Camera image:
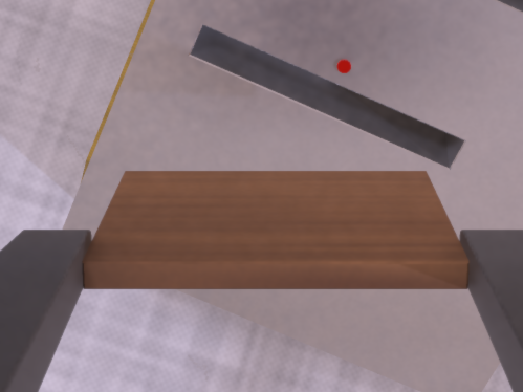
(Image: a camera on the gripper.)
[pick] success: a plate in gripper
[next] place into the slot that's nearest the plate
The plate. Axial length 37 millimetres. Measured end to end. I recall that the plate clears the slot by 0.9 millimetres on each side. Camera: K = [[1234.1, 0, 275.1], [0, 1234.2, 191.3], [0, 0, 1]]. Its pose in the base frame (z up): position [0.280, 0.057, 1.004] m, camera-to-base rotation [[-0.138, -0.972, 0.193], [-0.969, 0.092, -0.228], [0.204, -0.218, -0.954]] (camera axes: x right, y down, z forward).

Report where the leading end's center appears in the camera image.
(275, 181)

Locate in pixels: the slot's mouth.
(328, 98)

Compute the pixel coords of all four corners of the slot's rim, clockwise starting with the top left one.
(202, 25), (464, 141), (449, 168), (189, 54)

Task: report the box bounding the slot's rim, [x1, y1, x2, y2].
[189, 25, 464, 168]

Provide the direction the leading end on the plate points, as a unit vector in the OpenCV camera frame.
[0.00, -0.26, 0.96]

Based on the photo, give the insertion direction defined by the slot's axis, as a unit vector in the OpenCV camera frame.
[0.08, -0.42, 0.90]

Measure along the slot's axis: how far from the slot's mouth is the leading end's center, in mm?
19 mm

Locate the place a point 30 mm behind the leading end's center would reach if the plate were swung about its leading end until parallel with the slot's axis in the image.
(254, 296)

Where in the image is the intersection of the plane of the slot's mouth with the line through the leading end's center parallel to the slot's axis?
(285, 126)

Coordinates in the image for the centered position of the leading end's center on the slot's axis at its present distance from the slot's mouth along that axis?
(322, 151)

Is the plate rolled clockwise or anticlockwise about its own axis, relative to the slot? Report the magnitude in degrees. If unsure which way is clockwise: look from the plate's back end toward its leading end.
Anticlockwise, 24°

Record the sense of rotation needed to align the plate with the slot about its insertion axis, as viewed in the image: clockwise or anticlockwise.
clockwise

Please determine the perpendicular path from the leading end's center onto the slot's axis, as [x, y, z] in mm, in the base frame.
[2.5, -5.6, 4.3]

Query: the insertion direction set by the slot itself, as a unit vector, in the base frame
[0.57, -0.32, -0.75]

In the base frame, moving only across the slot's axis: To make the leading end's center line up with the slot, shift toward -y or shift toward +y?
-y

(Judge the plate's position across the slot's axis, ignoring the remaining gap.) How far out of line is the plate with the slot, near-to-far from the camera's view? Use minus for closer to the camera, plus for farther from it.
+5 mm

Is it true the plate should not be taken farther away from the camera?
Yes

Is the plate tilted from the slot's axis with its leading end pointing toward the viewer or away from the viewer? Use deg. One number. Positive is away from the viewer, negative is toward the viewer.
+10

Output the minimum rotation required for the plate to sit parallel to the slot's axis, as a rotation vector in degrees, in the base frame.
[-5, -9, 0]
